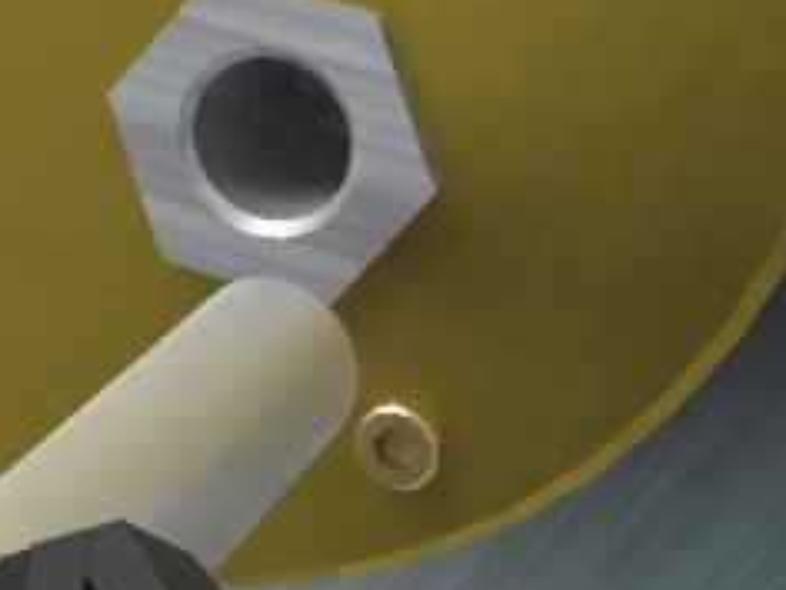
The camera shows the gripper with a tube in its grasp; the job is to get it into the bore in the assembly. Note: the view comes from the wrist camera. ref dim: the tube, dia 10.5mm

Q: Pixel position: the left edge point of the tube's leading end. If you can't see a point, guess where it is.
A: (190, 350)
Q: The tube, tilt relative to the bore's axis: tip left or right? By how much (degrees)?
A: 0°
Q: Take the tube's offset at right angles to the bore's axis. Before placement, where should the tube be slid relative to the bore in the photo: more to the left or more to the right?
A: It should be slid more to the left.
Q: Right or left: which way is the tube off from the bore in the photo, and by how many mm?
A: Right, 5.3 mm
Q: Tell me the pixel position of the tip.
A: (272, 364)
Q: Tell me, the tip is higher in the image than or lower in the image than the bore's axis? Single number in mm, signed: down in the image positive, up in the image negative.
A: 9.2
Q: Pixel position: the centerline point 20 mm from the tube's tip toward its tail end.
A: (143, 491)
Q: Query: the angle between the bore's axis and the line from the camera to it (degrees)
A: 25°
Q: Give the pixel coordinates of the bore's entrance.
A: (266, 142)
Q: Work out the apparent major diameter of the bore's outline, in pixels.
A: 171 px
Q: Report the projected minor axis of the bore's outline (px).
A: 151 px
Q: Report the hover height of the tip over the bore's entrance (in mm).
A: 13.6 mm
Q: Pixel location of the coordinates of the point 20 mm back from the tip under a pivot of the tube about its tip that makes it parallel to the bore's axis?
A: (143, 491)
